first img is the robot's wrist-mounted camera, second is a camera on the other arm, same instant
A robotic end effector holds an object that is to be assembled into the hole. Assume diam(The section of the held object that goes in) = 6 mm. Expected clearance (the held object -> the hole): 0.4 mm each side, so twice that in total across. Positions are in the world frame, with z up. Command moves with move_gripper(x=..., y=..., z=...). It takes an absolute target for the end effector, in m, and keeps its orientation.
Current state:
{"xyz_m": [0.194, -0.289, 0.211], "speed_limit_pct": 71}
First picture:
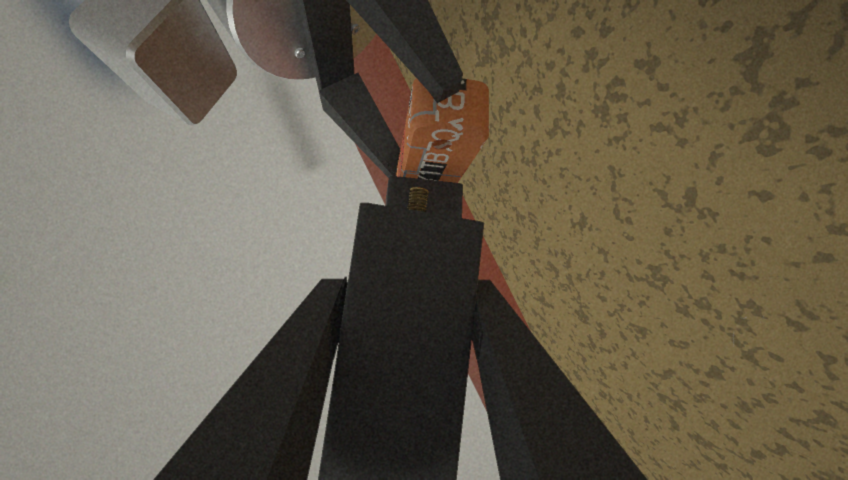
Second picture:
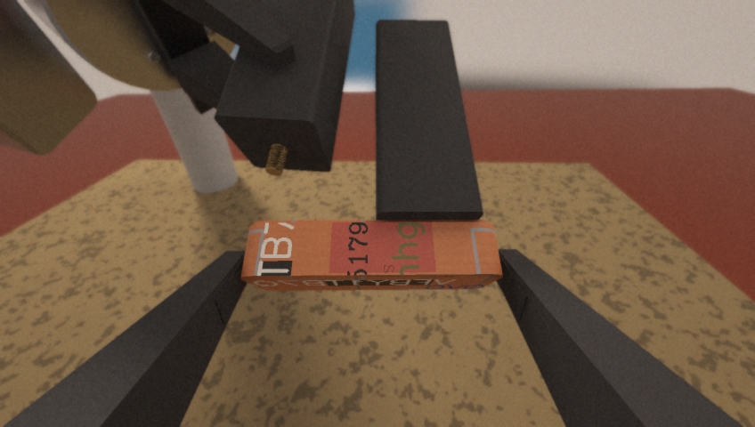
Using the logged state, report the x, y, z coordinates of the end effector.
[0.194, -0.289, 0.211]
